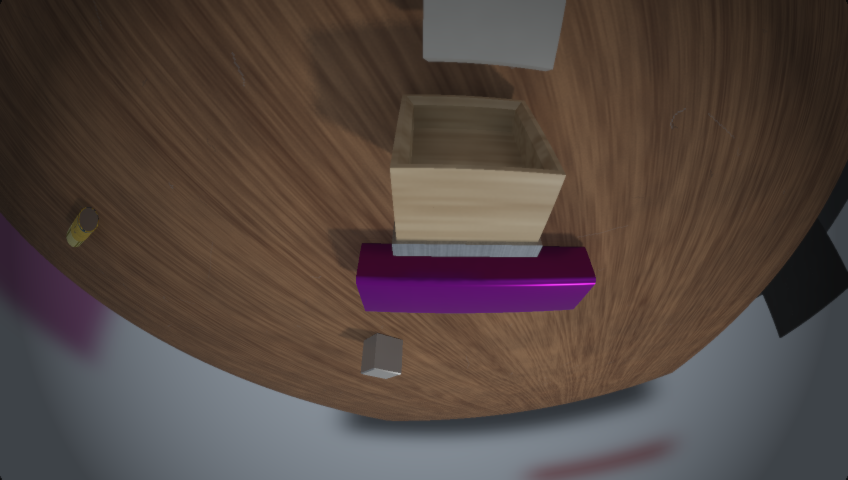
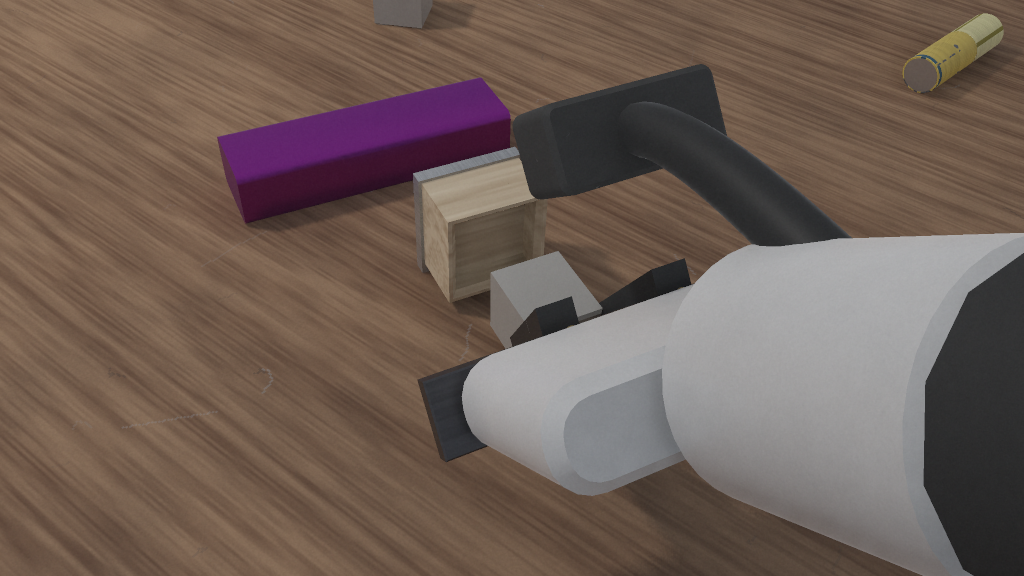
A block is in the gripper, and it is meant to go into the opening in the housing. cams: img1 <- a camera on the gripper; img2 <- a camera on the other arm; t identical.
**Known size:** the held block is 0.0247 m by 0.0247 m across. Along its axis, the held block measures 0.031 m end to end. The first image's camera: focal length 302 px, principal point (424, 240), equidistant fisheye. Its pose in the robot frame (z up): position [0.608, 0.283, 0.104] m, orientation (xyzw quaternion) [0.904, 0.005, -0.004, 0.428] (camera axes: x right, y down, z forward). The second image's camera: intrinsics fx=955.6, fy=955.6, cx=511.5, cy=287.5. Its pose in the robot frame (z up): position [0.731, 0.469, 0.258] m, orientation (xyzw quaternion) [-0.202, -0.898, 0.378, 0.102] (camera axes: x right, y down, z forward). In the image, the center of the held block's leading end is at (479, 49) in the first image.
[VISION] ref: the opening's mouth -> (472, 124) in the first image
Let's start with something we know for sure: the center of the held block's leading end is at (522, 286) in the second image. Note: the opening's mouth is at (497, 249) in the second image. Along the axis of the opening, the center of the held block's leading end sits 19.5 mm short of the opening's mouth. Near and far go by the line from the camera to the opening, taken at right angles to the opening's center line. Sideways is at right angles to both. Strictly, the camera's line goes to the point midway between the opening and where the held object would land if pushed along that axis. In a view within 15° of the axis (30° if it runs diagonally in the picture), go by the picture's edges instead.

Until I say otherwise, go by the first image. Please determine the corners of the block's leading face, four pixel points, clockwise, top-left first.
(427, 36), (516, 43), (545, 71), (428, 61)

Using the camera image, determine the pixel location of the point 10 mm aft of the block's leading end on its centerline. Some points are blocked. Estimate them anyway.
(483, 6)

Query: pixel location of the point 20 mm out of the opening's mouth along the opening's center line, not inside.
(480, 48)

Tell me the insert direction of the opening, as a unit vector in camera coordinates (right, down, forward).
[-0.01, 0.63, 0.77]

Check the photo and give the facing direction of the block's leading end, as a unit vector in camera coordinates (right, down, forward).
[-0.01, 0.63, 0.77]

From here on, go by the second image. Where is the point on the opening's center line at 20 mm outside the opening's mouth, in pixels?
(523, 285)

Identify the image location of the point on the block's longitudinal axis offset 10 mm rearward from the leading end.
(536, 306)

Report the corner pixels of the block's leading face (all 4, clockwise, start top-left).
(492, 271), (554, 252), (550, 300), (491, 320)

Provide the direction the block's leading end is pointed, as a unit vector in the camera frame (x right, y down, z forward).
[-0.44, -0.63, 0.64]

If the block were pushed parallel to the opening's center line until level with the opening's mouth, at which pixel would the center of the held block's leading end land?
(497, 251)

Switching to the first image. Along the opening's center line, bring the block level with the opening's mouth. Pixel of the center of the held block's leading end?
(472, 123)

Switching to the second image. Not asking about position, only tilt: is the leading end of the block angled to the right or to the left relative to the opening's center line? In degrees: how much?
0°

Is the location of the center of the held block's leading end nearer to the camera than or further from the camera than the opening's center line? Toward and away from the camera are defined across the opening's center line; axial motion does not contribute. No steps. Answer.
further

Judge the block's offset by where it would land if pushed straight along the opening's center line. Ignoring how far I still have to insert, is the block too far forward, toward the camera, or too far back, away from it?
It's too far back.

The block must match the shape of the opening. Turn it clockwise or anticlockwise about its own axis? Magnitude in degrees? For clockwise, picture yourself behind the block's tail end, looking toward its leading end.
clockwise, 1°

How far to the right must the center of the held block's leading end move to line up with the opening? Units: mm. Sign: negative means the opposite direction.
0.4
